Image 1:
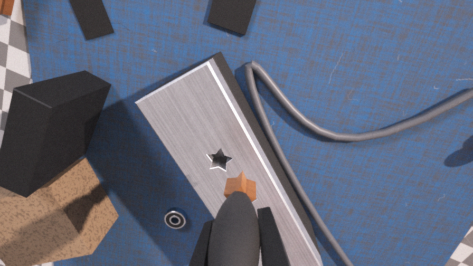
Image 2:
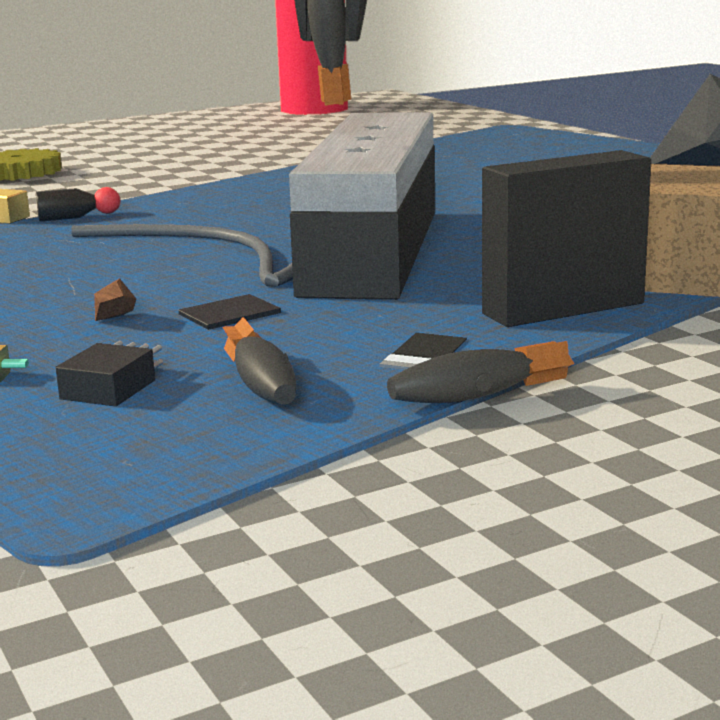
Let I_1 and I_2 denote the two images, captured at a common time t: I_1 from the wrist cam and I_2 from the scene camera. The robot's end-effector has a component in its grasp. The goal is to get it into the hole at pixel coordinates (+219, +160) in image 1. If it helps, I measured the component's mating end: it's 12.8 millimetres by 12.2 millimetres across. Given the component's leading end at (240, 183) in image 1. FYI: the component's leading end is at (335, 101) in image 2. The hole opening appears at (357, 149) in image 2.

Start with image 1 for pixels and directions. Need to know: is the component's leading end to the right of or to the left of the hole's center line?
Right

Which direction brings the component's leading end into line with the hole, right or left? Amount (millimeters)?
12.0 mm left

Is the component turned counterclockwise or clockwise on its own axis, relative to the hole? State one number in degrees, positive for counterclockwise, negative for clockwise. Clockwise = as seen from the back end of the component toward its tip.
2

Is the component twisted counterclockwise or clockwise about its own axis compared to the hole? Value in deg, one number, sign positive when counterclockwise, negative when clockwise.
2

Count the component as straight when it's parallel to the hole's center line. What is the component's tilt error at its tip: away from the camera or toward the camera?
The tip is off by 6° away from the camera.

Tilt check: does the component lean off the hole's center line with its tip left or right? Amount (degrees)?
1° right

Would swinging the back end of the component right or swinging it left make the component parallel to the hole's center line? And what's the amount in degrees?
1° right
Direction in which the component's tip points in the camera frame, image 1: [0.06, -0.27, 0.96]
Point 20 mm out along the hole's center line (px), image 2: (356, 101)
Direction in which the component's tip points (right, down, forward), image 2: [0.09, 0.90, 0.43]
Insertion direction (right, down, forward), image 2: [0.03, 0.94, 0.34]
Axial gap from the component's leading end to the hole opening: 18.8 mm
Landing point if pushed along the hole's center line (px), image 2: (337, 146)
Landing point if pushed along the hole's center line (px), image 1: (242, 163)

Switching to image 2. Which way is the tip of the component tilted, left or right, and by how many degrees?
Right, 4 degrees

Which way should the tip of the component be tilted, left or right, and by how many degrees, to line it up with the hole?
Left, 4 degrees

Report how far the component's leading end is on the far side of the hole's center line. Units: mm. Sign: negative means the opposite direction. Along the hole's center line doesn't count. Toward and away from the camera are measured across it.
8.4

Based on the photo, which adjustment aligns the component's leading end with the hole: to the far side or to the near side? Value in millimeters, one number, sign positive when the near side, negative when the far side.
8.4
